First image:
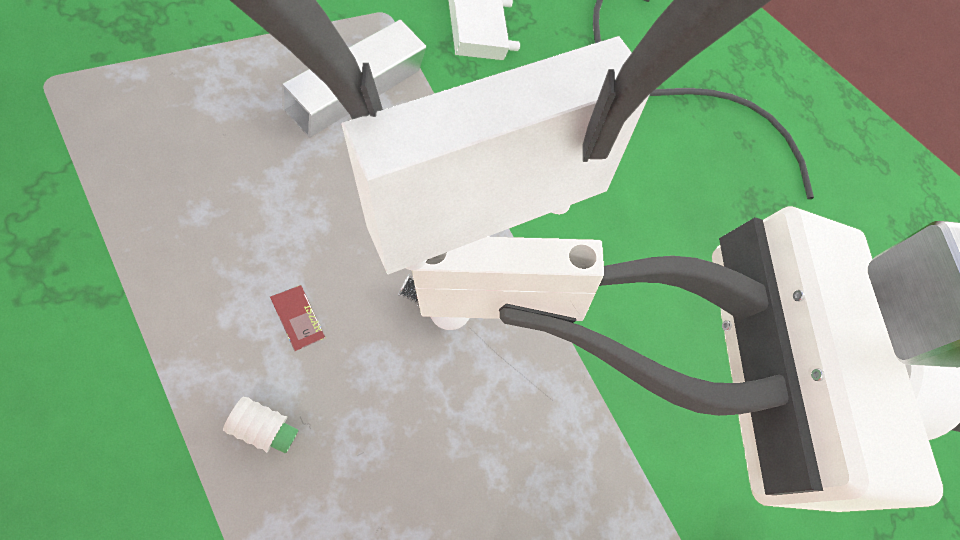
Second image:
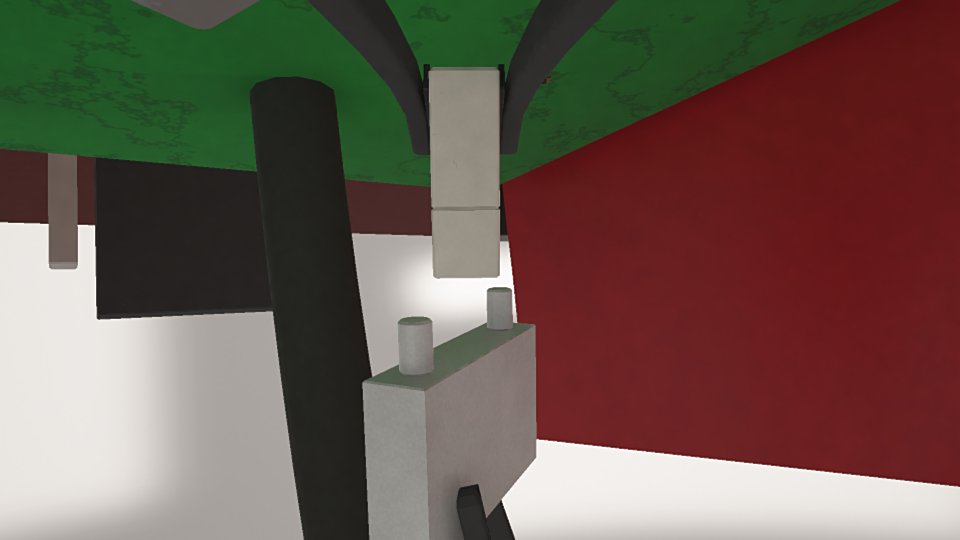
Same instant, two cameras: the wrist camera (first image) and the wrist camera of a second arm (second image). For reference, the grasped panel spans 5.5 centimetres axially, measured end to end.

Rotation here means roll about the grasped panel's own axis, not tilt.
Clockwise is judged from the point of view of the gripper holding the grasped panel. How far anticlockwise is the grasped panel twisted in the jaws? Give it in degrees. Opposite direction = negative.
27
